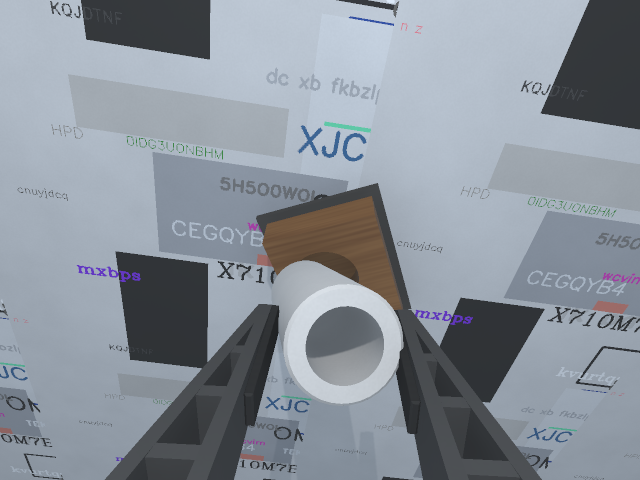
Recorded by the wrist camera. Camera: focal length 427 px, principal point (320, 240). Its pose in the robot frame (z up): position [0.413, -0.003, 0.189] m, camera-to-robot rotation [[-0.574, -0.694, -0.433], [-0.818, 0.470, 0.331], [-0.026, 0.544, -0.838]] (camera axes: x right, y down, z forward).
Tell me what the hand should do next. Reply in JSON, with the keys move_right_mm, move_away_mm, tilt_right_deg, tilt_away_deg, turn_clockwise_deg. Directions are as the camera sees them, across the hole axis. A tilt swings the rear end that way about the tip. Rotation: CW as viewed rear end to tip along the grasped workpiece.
{"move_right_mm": 9.3, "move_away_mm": -1.8, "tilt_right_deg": -8, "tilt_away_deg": 32, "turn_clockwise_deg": 0}
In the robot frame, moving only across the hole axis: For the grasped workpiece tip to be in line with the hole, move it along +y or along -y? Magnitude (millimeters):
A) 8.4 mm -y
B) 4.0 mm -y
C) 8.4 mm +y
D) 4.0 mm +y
A
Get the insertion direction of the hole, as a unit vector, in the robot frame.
[0.00, 0.00, -1.00]
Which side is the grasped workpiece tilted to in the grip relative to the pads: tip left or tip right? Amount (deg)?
11° left
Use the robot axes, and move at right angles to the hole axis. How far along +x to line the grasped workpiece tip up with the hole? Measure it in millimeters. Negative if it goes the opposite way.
-4.3
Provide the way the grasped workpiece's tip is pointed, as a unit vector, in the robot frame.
[-0.33, 0.44, -0.84]
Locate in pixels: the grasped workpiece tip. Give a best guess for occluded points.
(305, 294)
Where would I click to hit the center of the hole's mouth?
(325, 279)
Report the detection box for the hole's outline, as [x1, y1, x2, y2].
[292, 252, 358, 304]
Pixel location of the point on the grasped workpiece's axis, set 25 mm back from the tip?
(312, 303)
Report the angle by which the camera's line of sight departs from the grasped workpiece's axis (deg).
11
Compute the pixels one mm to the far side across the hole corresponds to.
1.6
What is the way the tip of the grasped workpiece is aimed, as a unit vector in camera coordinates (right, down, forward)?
[-0.15, -0.02, 0.99]
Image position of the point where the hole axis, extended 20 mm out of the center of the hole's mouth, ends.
(324, 306)
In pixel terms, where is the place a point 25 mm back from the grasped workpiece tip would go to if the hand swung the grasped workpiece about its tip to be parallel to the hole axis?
(302, 332)
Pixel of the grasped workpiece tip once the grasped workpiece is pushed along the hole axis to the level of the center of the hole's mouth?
(306, 281)
